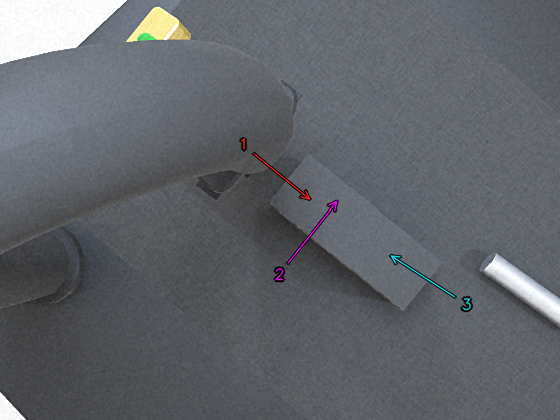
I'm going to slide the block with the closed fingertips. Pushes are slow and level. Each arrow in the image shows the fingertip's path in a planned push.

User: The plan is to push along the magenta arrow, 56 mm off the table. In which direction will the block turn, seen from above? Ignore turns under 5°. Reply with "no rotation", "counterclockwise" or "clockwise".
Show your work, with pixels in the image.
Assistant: The push goes from (287, 263) to (337, 201).
In the image, it goes mostly up.
The center of mass is at (351, 232).
The push's line passes left of the center of mass.
Pushing up, left of the center of mass, turns it clockwise.
Answer: clockwise
